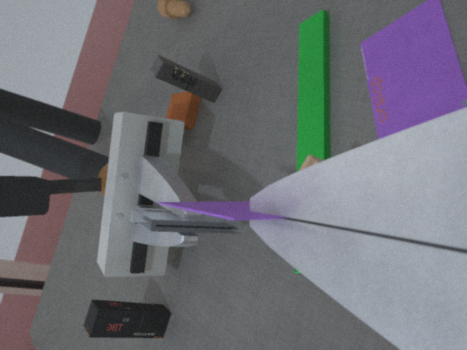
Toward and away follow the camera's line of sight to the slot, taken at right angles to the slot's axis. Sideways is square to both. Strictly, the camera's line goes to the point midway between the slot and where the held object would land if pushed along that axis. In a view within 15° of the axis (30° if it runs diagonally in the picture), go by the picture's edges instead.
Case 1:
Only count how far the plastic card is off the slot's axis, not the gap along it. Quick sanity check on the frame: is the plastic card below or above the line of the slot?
Above
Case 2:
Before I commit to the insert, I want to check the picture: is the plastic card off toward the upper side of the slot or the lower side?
It's off toward the upper side in the picture.
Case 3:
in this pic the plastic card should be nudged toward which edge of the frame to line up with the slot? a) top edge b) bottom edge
b
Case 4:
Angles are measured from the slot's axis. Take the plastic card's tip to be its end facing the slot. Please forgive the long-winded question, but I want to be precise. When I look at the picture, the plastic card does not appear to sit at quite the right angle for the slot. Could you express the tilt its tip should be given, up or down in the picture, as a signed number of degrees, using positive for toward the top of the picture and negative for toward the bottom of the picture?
+2.8°
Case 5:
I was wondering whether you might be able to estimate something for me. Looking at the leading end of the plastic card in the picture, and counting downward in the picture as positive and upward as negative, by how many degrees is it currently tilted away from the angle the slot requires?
+2.8°
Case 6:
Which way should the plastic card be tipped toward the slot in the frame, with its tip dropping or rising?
rising
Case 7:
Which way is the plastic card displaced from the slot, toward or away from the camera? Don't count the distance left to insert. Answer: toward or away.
toward
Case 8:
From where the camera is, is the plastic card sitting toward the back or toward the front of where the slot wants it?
front
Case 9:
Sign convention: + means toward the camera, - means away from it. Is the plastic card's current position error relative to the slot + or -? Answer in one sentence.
The error is +.
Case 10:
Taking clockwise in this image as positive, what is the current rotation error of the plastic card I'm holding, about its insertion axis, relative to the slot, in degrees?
-3.9°
